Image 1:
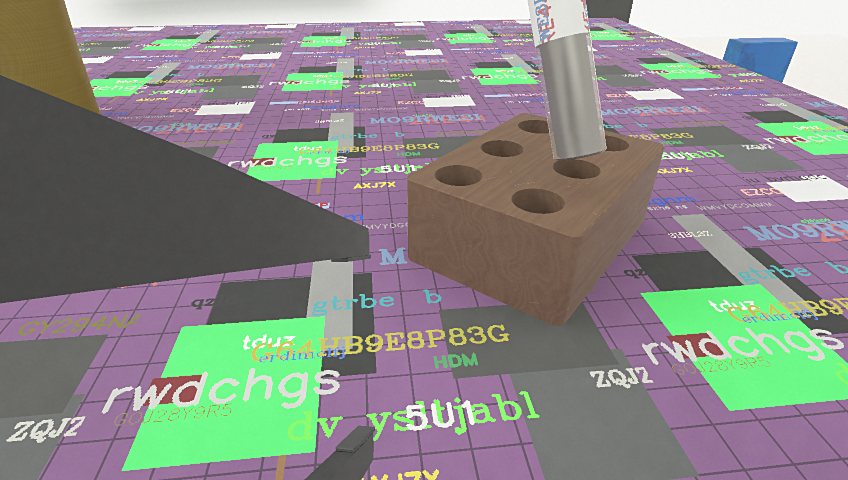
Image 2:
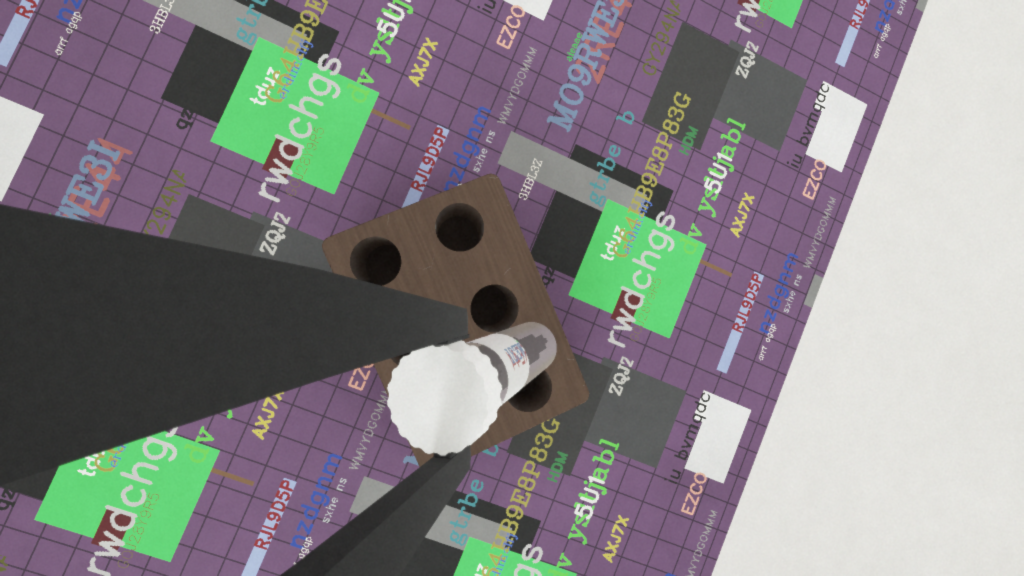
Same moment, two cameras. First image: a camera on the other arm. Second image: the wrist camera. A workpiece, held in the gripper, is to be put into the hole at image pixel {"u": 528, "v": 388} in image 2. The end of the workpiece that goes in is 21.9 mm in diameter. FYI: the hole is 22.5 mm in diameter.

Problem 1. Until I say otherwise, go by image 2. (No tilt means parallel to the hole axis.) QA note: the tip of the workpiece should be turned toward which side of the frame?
Left
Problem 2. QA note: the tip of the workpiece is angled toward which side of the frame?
Right
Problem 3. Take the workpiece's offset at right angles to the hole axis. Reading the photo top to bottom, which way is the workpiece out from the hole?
Toward the top
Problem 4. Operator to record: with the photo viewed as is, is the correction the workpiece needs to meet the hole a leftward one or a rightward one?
Rightward
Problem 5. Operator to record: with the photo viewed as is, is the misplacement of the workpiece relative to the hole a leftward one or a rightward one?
Leftward
